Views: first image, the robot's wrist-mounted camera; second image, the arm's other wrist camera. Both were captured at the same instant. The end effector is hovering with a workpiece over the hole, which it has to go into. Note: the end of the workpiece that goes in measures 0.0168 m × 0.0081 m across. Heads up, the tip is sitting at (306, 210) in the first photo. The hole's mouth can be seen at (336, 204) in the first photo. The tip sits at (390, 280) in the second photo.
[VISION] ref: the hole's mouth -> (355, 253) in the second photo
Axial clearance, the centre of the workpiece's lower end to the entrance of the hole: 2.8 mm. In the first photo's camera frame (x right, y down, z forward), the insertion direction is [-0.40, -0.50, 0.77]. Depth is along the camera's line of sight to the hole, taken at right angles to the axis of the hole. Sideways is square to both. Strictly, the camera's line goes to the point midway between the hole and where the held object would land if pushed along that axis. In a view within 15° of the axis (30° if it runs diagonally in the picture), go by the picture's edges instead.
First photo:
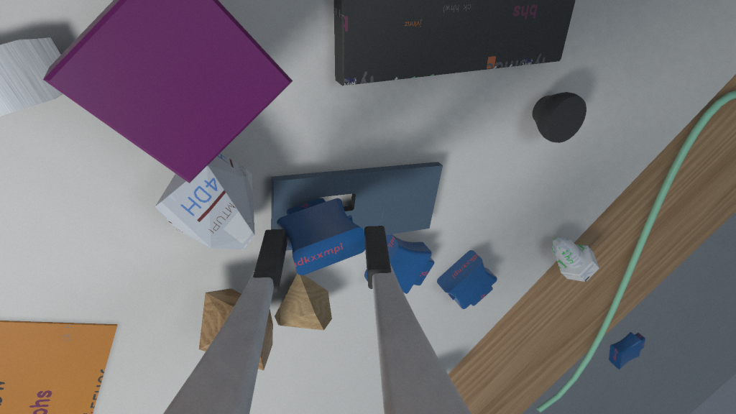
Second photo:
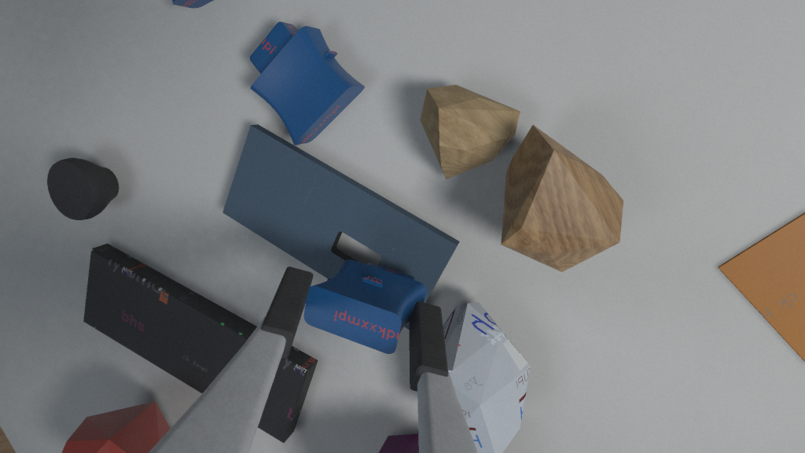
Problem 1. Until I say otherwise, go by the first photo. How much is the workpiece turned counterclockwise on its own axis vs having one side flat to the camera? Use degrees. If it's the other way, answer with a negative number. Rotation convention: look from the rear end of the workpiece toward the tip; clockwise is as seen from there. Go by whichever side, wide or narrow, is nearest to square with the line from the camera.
-14
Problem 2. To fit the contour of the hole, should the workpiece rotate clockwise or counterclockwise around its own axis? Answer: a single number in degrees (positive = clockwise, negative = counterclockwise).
+14
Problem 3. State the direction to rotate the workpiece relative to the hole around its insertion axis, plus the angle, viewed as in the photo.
clockwise, 14°
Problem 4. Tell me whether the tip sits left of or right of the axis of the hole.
left
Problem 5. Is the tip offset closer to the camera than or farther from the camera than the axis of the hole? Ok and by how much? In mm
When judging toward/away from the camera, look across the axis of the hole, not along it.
8 mm closer
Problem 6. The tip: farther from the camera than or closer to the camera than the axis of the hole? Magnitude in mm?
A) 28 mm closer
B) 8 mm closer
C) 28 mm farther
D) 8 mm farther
B
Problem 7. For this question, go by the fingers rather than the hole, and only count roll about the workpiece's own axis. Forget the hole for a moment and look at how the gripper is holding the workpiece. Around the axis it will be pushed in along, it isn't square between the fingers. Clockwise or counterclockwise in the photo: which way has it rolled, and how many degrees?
counterclockwise, 7 degrees
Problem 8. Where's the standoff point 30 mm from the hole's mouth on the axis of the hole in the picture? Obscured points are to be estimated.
(363, 241)
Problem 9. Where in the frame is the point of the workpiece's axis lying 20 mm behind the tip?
(321, 236)
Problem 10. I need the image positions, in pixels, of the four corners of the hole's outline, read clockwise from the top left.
(318, 197), (356, 193), (354, 210), (317, 214)
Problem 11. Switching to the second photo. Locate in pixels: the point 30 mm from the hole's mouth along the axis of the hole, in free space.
(311, 285)
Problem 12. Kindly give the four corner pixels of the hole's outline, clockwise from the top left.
(339, 230), (382, 256), (372, 277), (329, 251)
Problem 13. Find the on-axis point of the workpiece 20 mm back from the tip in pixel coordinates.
(366, 304)
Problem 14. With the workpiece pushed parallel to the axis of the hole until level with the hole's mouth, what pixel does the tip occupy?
(393, 277)
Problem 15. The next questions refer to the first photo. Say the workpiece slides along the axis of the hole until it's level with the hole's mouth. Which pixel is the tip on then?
(304, 207)
